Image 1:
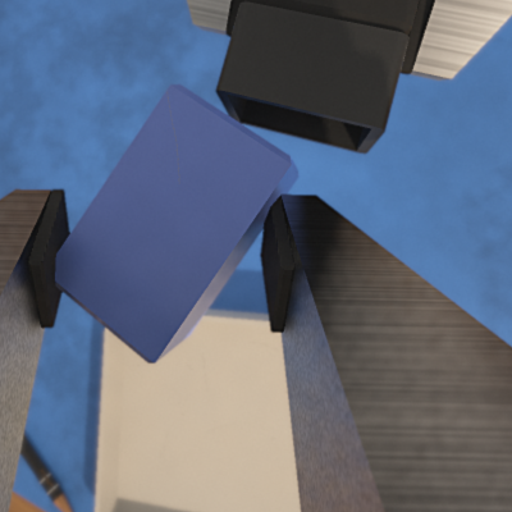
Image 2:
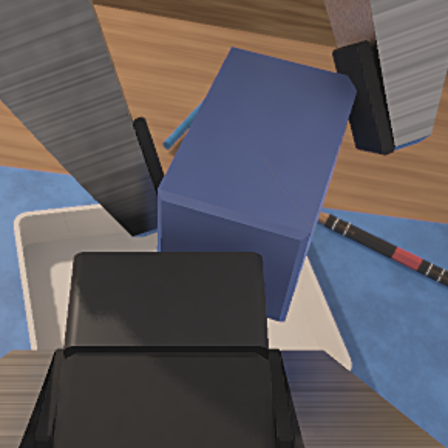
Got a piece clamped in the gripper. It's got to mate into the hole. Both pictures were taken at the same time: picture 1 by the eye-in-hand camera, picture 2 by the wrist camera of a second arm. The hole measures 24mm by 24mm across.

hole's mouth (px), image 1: [297, 125]
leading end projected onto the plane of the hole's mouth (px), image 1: [249, 107]

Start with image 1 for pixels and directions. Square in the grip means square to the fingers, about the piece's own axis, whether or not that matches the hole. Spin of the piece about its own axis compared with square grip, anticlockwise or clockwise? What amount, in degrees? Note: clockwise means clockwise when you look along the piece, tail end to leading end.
17 degrees anticlockwise
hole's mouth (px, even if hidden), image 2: [170, 303]
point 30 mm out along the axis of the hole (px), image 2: [172, 167]
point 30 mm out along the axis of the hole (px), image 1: [253, 284]
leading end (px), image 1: [243, 129]
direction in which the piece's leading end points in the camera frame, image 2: [-0.33, 0.77, -0.54]

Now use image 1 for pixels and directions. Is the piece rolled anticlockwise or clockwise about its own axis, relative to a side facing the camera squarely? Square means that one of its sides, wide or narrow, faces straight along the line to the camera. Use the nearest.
anticlockwise

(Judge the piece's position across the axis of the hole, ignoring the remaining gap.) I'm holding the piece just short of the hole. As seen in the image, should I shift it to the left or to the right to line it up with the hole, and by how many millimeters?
To the right, 9.1 mm

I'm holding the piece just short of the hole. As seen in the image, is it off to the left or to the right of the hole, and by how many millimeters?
To the left, 9.1 mm

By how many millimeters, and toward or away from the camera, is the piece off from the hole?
4.3 mm toward the camera.

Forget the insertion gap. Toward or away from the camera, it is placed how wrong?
Too much toward the camera
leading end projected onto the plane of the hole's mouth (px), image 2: [224, 285]
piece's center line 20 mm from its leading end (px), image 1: [180, 222]
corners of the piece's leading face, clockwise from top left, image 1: [180, 84], [290, 155], [297, 168], [207, 109]

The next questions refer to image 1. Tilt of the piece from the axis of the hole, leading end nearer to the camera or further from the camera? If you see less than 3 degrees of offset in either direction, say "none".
nearer

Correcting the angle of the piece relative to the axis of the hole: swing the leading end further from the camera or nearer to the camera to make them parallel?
further
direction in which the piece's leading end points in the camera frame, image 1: [0.56, -0.83, -0.04]

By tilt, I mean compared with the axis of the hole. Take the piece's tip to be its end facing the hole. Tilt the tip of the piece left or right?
Left
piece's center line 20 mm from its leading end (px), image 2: [258, 180]
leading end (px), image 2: [224, 264]
